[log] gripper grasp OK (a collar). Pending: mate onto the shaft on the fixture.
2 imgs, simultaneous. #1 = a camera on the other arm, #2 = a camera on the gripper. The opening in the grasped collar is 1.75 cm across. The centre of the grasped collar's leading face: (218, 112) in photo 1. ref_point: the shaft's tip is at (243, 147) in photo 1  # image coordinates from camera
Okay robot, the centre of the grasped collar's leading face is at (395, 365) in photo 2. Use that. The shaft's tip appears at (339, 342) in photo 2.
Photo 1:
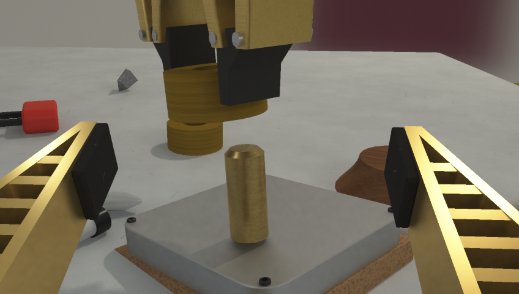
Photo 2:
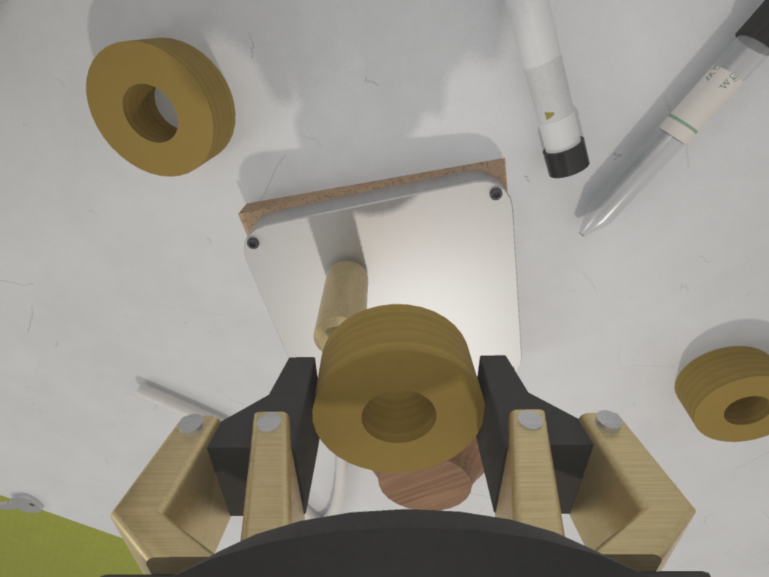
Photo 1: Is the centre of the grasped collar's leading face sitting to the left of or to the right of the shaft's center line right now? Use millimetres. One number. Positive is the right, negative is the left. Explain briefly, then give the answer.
Leading end at (218, 112), shaft at (243, 147)
Gap along the axis ≈ 11.8 mm
Pushed straight on, it lands at (220, 141)
Its miss has a component of 22.7 px to the left
Scale that way ≈ 2.53 px/mm
Offset = 22.7 / 2.53 = 9.0 mm
Answer: -9.0

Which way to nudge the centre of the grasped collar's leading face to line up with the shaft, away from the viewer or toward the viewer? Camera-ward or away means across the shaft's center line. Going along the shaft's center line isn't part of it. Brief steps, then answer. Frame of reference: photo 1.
Photo 1: leading end at (218, 112), shaft at (243, 147)
Photo 2: leading end at (395, 365), shaft at (339, 342)
Let g be the gap along the axis, d the offset away from photo 1's camera, and s the offset to the right in photo 1
s ≈ -9.0 mm
In photo 1 it looks 14.8 mm out along the axis: 0.97 g + 0.25 d + 0.01 s = 14.8
In photo 2 it looks 15.8 mm across the axis (right is positive): 0.94 d - 0.34 s = 15.8
Solving: g = 11.9 mm, d = 13.6 mm
Answer: Toward

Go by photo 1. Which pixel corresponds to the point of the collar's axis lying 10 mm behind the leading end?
(215, 87)

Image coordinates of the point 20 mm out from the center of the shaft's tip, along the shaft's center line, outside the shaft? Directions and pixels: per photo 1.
(240, 96)

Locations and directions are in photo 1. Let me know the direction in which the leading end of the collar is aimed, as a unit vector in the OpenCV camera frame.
[0.08, 0.96, 0.25]

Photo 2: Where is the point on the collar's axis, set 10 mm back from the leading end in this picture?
(397, 392)

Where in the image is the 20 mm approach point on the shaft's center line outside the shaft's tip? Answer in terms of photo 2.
(332, 392)

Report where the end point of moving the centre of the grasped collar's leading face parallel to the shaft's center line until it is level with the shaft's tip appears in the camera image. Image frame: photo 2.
(394, 338)
